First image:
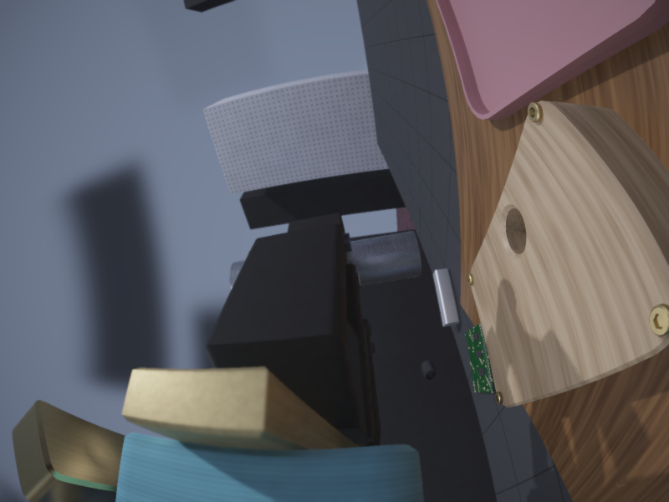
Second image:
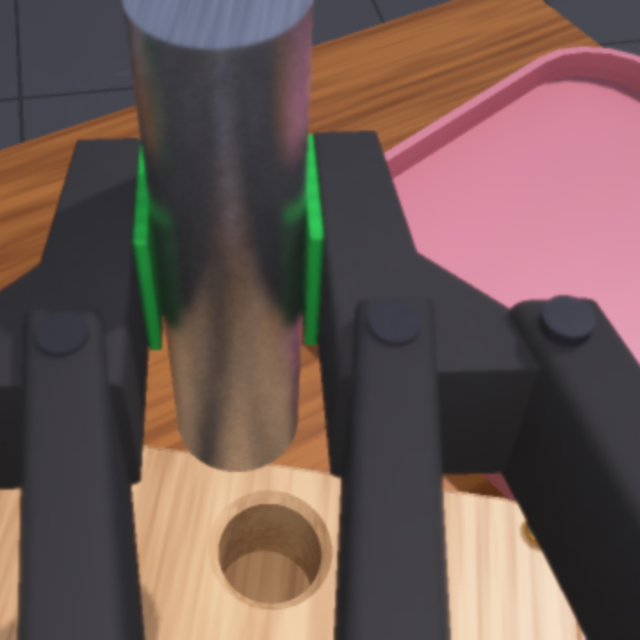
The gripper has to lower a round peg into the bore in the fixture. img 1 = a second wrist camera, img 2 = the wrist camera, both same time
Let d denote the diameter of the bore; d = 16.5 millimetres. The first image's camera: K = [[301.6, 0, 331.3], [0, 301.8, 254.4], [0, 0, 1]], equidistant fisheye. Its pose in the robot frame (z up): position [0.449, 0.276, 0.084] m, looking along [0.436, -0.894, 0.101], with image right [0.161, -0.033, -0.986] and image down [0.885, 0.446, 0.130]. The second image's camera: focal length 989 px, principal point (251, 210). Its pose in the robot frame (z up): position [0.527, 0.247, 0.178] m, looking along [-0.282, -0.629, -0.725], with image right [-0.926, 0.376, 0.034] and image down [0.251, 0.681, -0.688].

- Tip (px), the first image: (416, 253)
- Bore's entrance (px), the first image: (512, 231)
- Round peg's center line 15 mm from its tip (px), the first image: (374, 260)
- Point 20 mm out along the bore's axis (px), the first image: (462, 238)
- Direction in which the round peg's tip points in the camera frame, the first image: [0.98, -0.17, -0.13]
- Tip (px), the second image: (237, 417)
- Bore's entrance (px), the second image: (270, 547)
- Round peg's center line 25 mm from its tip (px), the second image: (232, 299)
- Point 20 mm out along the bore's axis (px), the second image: (277, 485)
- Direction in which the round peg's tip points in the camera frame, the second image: [0.02, 0.69, 0.73]
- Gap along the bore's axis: 36.0 mm
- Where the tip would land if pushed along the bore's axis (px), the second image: (232, 539)
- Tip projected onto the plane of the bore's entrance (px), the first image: (507, 240)
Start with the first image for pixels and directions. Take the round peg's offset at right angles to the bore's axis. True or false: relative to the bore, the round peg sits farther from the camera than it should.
True
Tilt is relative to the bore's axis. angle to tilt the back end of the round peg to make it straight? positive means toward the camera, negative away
+2°
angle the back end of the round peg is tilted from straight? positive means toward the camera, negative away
-2°
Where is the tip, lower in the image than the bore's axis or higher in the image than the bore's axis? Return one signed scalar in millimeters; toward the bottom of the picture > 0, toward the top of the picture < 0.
3.0
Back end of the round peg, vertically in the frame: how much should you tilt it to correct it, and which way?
2°, up
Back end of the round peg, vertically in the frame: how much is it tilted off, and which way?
2°, down
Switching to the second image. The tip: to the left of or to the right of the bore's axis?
Left
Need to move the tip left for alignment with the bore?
No
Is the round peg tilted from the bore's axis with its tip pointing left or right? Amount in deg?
3° right
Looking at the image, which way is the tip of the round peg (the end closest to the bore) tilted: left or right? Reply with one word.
right
